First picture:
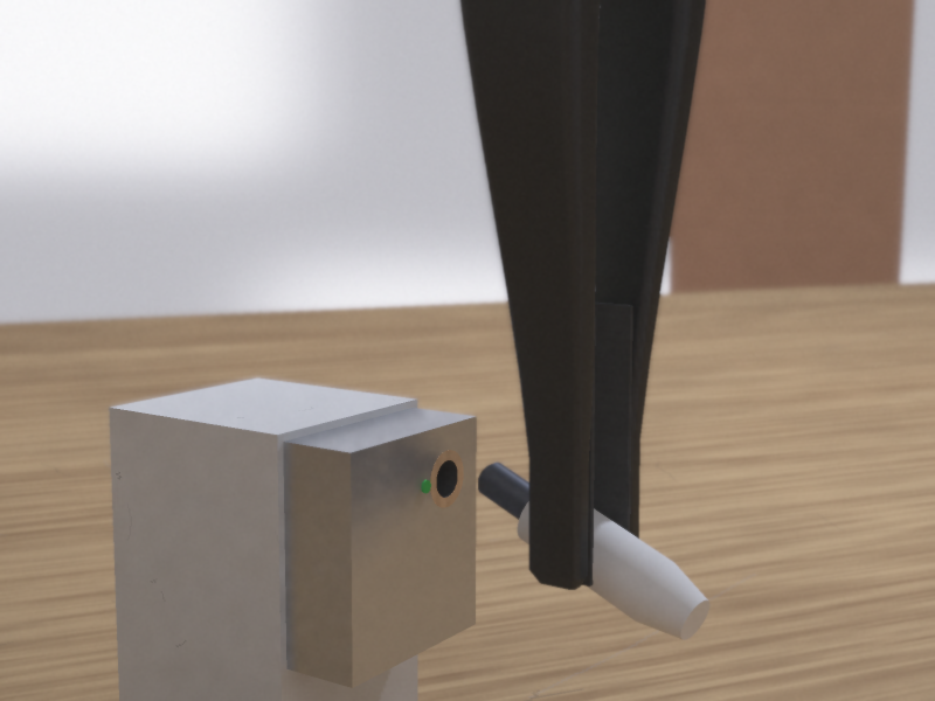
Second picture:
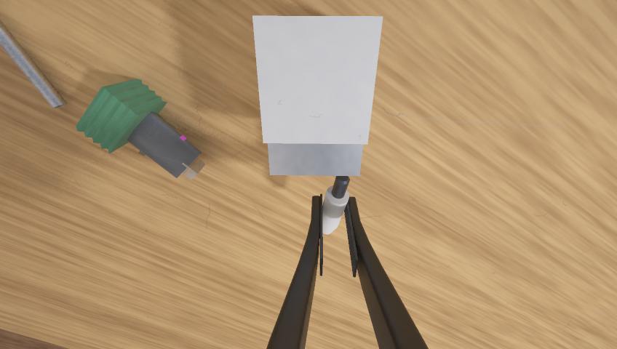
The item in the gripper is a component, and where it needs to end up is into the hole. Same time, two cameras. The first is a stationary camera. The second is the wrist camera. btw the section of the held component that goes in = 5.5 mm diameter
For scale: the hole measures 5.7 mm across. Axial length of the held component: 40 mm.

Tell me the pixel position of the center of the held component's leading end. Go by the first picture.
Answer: (486, 475)
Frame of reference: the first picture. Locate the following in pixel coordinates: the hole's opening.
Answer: (446, 478)
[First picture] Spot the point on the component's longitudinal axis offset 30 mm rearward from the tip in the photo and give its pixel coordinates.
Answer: (640, 581)
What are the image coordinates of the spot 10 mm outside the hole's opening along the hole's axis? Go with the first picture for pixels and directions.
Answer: (502, 488)
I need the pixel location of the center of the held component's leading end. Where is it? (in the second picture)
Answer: (343, 177)
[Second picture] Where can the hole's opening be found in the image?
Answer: (334, 165)
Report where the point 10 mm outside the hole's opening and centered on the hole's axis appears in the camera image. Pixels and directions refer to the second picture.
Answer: (333, 188)
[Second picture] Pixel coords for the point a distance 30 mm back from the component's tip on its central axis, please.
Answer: (329, 218)
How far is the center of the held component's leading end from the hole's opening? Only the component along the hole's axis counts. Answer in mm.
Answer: 4.8 mm
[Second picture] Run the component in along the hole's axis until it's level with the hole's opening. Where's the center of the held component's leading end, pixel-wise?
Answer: (344, 165)
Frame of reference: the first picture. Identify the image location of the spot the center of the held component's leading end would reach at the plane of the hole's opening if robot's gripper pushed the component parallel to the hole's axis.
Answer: (460, 470)
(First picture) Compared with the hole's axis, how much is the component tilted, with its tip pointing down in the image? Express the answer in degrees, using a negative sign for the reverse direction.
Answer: -22
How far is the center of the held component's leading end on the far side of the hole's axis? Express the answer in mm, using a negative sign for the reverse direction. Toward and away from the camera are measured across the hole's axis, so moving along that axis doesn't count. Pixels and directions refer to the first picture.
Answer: +3.3
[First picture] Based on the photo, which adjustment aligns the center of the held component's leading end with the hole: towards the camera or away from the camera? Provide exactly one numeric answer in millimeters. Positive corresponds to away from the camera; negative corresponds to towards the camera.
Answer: -3.3
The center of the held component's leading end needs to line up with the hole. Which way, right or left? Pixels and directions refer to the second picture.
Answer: left
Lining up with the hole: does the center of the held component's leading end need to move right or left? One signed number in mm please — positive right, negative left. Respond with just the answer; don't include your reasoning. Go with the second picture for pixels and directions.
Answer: -3.6
